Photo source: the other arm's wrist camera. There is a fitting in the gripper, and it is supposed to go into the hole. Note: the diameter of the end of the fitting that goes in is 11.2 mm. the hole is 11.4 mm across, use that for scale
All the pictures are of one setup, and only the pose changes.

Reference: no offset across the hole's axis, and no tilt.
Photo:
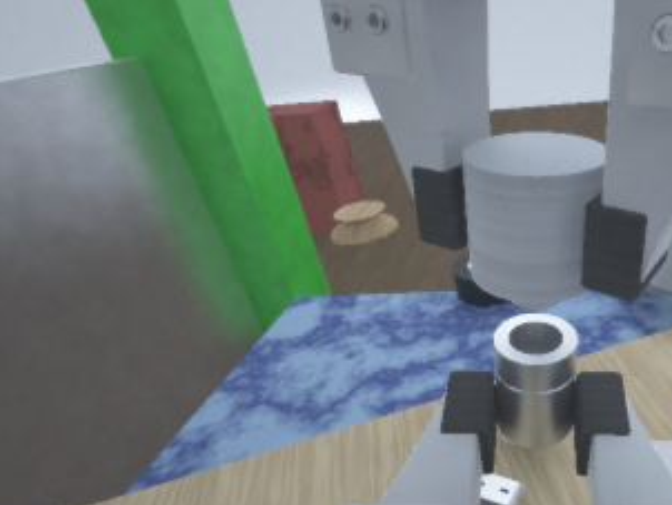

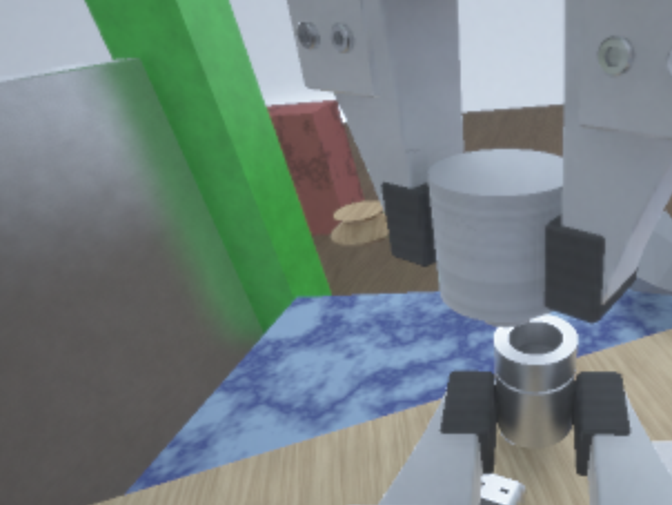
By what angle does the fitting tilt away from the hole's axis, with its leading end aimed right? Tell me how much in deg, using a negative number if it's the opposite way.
0

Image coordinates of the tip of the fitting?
[507, 311]

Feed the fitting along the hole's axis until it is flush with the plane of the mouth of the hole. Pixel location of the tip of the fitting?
[508, 345]

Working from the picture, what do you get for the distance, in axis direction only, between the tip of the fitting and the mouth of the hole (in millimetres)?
8.1

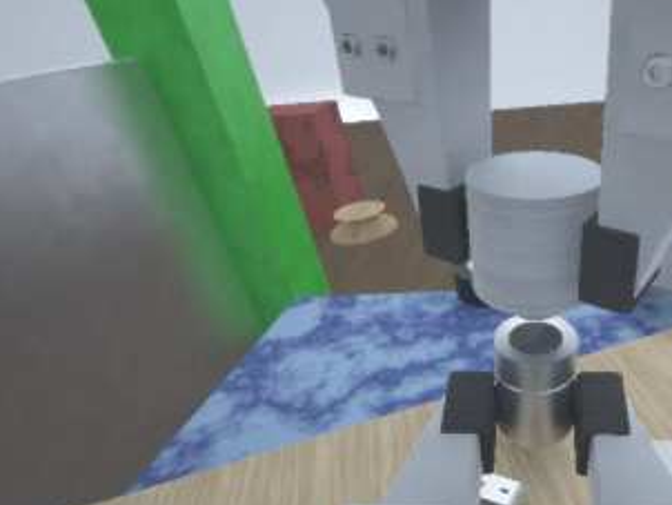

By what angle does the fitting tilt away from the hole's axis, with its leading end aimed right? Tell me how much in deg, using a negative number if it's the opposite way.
0

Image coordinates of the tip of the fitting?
[535, 305]

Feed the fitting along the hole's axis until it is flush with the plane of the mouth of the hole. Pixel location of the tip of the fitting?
[535, 329]

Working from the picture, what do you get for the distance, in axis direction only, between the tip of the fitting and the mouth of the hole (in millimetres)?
6.0

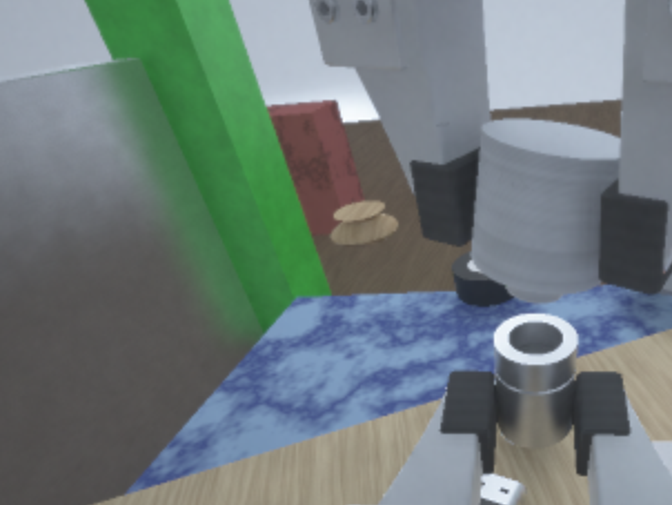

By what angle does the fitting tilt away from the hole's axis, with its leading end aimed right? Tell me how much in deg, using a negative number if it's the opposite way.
-8

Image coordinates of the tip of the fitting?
[534, 288]

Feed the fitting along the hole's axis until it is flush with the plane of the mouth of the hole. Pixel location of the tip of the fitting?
[534, 346]

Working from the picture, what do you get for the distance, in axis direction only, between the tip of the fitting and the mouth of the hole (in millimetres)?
13.6

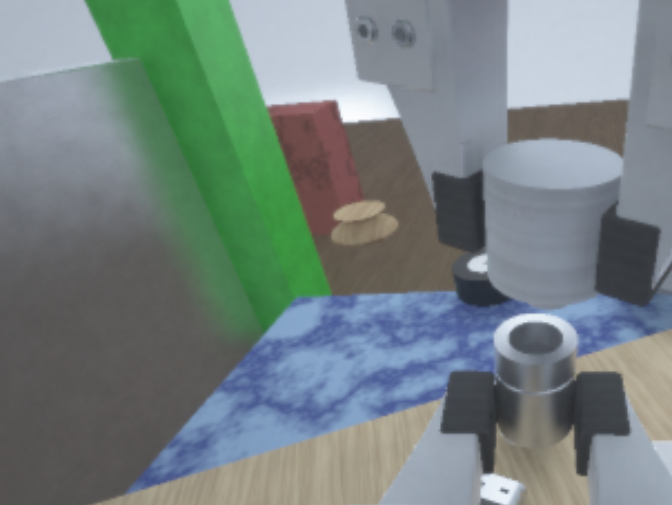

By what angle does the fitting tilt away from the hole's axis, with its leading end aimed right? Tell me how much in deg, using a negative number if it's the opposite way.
-1

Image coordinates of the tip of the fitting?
[548, 294]

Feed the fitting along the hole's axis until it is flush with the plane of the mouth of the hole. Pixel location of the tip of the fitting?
[548, 326]

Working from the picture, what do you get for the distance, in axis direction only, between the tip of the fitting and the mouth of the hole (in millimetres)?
8.0

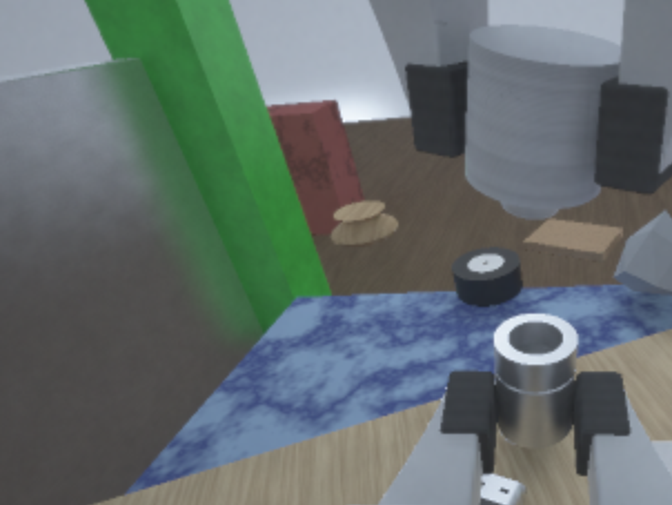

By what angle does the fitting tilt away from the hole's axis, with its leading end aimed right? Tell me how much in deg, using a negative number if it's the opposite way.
-6

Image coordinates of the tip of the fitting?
[529, 205]

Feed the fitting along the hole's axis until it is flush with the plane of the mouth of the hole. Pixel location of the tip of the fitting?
[530, 322]

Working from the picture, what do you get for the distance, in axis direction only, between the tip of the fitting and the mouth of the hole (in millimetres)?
27.0
